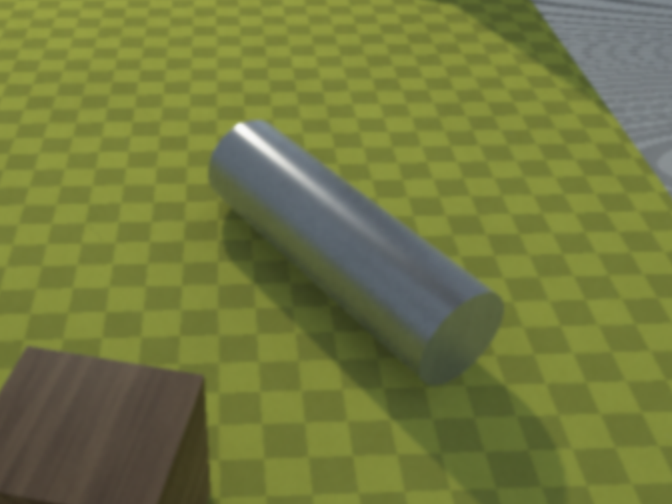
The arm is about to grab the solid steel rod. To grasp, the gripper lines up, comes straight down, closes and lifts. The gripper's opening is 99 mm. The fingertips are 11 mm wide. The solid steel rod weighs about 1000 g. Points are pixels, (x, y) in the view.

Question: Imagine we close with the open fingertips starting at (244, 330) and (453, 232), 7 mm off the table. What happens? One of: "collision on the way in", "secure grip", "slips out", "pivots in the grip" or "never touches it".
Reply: secure grip
